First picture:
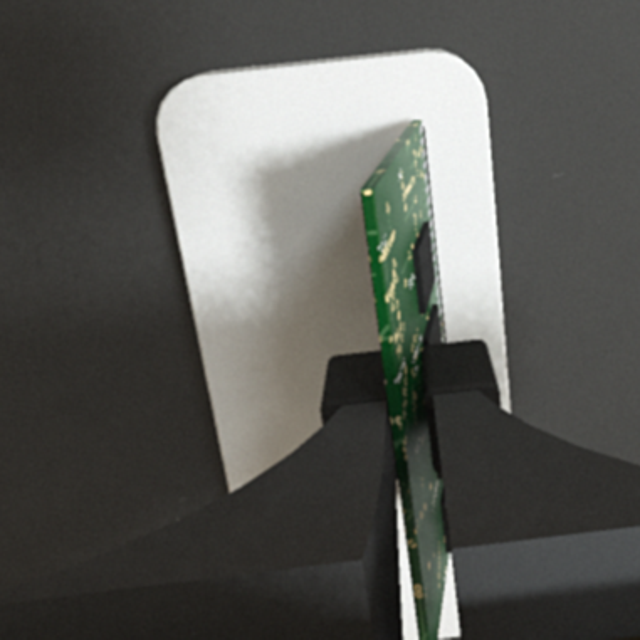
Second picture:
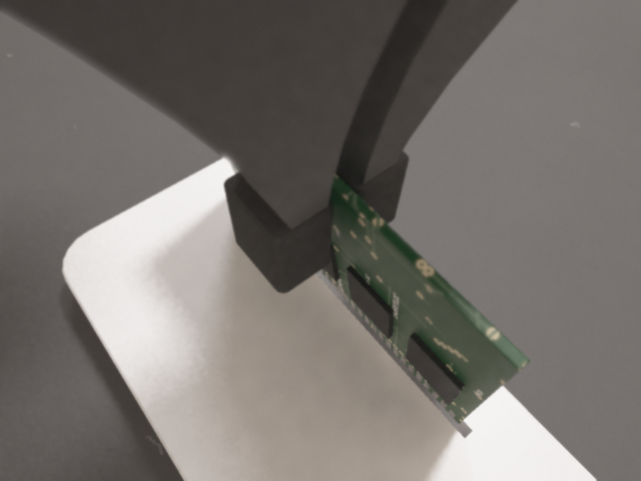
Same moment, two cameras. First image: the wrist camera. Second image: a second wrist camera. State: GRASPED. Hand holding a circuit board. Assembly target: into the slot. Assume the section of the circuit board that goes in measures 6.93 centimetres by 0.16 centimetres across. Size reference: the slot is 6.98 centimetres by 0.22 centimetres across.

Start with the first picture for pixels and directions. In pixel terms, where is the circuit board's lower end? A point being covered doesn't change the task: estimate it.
(437, 314)
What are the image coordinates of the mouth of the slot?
(438, 319)
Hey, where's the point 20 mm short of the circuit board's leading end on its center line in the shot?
(423, 368)
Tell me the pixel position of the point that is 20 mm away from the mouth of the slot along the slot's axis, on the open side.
(446, 370)
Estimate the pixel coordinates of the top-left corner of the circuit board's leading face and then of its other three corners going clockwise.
(413, 127), (422, 127), (458, 476), (450, 476)
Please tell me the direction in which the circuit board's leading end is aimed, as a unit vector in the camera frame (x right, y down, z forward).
[0.11, -0.32, 0.94]
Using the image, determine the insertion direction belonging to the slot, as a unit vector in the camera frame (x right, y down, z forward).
[-0.06, -0.30, 0.95]
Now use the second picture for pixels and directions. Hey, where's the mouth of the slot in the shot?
(341, 294)
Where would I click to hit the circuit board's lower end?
(335, 282)
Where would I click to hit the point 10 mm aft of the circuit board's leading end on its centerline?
(331, 262)
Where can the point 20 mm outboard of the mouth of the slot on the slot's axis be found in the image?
(347, 241)
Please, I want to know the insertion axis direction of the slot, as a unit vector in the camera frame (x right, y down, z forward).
[-0.02, 0.55, 0.84]
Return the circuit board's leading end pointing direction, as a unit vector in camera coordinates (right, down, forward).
[0.11, 0.45, 0.89]
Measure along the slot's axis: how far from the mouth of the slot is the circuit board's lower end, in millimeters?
2.5 mm
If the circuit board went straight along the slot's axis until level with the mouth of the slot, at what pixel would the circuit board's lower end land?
(334, 288)
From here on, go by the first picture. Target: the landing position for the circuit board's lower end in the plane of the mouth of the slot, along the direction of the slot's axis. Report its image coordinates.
(436, 309)
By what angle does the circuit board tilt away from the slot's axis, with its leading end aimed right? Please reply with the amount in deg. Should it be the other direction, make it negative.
10
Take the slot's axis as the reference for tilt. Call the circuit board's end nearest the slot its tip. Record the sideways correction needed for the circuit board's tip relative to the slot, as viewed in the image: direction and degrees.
Left, 10°
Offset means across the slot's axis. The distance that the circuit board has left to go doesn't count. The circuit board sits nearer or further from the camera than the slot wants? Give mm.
Nearer, 2.0 mm.
